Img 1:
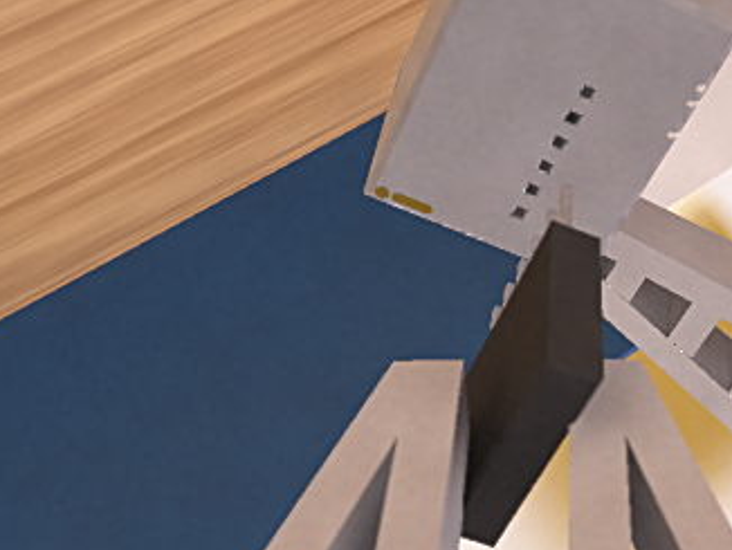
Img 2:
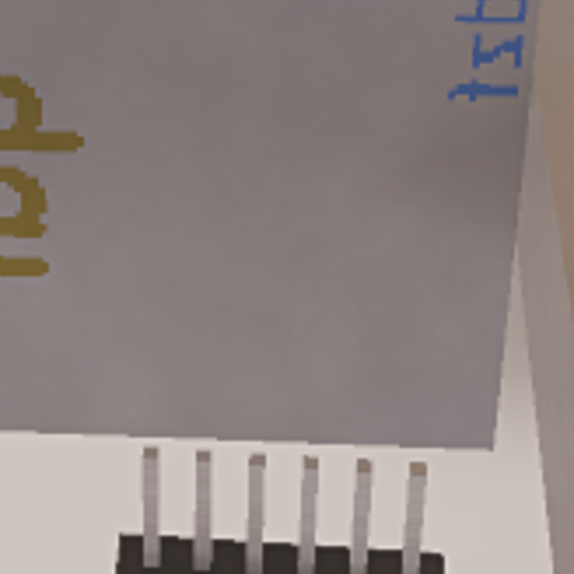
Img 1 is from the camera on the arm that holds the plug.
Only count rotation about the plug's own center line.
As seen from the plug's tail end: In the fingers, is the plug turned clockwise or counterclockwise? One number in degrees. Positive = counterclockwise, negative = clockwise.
-26
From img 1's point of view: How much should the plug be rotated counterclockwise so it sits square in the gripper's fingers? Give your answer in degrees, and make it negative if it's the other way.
+26
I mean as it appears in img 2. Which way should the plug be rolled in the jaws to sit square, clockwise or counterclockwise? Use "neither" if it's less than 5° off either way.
clockwise
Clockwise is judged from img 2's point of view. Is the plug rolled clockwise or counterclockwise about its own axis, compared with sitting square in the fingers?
counterclockwise
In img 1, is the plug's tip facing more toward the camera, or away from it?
away
